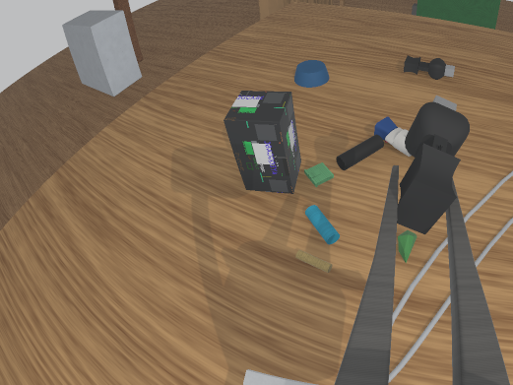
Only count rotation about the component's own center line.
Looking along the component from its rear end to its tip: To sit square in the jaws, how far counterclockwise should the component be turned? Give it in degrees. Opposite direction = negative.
16
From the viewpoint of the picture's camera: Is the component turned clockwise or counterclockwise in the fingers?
Clockwise
